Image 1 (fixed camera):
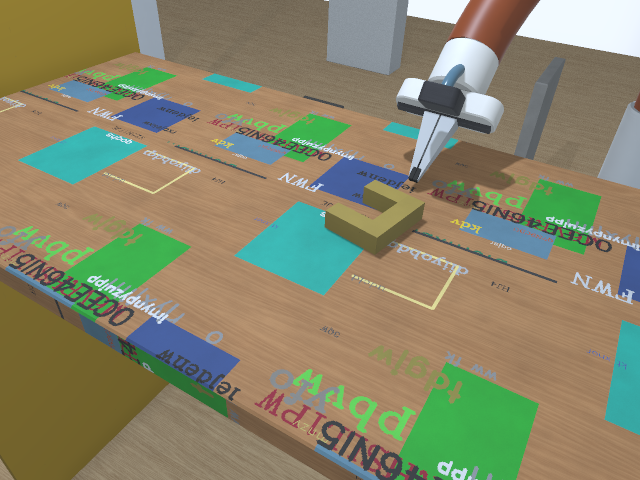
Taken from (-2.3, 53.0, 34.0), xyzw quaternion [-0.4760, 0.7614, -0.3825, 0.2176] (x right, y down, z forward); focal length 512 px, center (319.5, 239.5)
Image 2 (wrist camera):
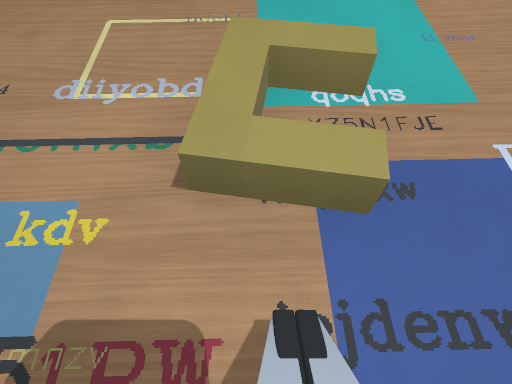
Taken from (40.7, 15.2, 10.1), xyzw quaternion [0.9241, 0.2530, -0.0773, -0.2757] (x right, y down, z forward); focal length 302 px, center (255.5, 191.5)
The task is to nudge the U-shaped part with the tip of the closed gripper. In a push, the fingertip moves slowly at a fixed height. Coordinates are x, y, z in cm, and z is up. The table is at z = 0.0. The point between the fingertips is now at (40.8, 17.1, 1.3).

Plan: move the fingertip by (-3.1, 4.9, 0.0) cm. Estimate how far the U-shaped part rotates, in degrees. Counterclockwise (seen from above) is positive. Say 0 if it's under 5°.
0

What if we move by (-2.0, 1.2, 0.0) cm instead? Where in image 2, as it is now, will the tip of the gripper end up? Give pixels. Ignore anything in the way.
(253, 250)

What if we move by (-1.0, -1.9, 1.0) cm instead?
(219, 364)
